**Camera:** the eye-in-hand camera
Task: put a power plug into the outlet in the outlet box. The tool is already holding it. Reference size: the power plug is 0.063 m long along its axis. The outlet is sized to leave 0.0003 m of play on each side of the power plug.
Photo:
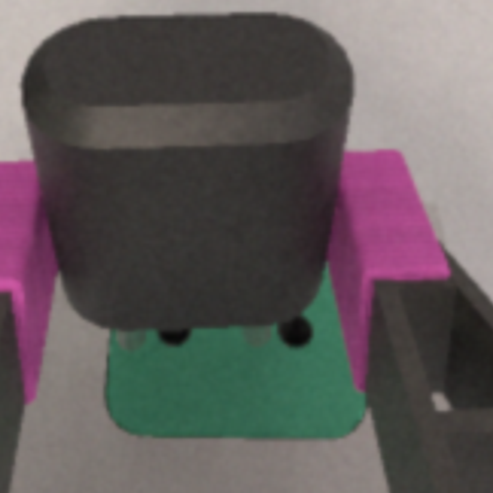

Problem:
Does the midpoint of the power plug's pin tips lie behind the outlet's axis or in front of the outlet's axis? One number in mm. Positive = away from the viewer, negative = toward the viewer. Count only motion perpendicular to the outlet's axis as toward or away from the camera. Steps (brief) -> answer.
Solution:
Lower end at (194, 336), outlet at (234, 329)
Gap along the axis ≈ 3.5 mm
Pushed straight in, it lands at (194, 346)
Its miss has a component of 17.7 px toward the viewer
Scale that way ≈ 6.38 px/mm
Offset = 17.7 / 6.38 = 2.8 mm
Final answer: -2.8

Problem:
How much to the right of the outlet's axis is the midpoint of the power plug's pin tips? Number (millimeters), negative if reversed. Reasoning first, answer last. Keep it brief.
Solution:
Lower end at (194, 336), outlet at (234, 329)
Gap along the axis ≈ 3.5 mm
Pushed straight in, it lands at (194, 346)
Its miss has a component of 39.8 px to the left
Scale that way ≈ 6.4 px/mm
Offset = 39.8 / 6.4 = 6.2 mm
Final answer: -6.2

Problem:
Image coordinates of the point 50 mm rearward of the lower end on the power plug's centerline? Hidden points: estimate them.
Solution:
(189, 131)

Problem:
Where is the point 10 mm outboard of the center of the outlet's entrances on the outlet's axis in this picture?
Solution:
(235, 298)
